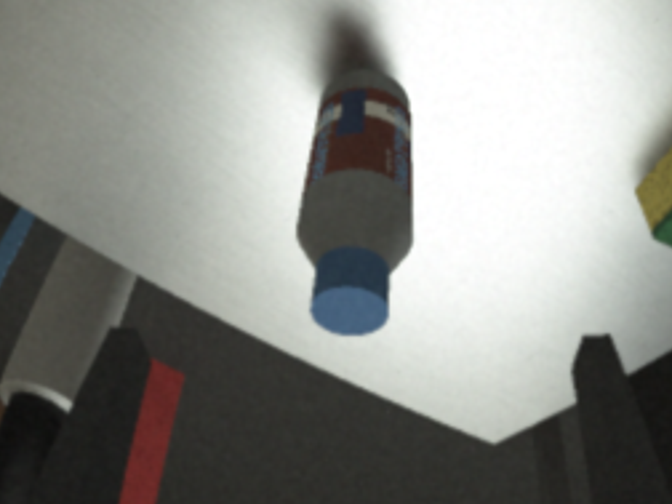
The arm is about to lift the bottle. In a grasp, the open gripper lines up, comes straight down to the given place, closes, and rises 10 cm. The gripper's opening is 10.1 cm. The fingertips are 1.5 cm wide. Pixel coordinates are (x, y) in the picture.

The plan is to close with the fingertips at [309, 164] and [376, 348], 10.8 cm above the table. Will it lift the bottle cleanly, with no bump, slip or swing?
Yes
